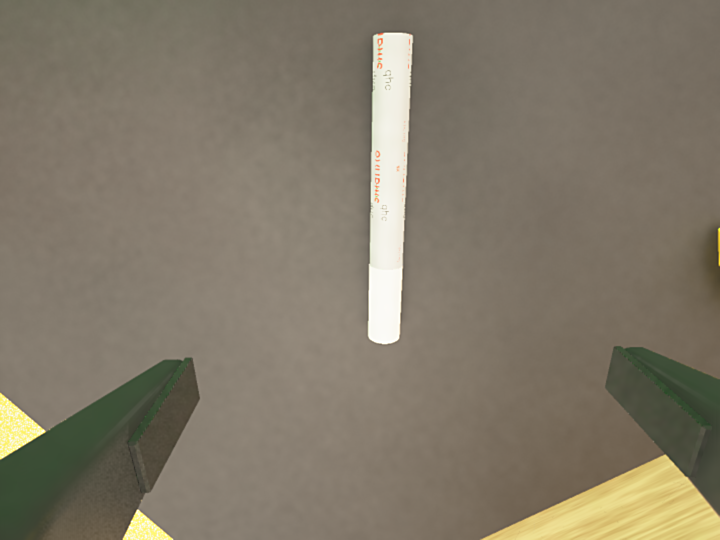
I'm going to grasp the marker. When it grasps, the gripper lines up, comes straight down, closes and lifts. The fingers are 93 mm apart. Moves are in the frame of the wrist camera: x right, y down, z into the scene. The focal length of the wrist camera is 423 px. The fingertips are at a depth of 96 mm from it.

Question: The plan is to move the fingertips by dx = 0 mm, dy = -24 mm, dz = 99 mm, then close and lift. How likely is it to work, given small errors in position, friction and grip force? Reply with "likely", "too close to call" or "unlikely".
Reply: unlikely

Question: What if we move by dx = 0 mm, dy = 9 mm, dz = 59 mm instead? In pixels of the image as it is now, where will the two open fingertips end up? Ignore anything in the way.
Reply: (259, 360) and (513, 353)

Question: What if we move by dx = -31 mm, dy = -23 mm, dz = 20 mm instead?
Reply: (109, 275) and (450, 266)

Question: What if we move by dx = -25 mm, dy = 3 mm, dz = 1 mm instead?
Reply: (88, 390) and (496, 379)

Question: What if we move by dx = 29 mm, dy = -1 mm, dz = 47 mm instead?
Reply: (336, 340) and (612, 332)

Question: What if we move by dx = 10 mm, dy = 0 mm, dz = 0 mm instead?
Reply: (241, 377) and (652, 366)

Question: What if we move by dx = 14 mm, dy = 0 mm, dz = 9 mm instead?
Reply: (267, 368) and (643, 358)

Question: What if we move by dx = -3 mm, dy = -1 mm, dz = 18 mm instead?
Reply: (211, 358) and (558, 349)
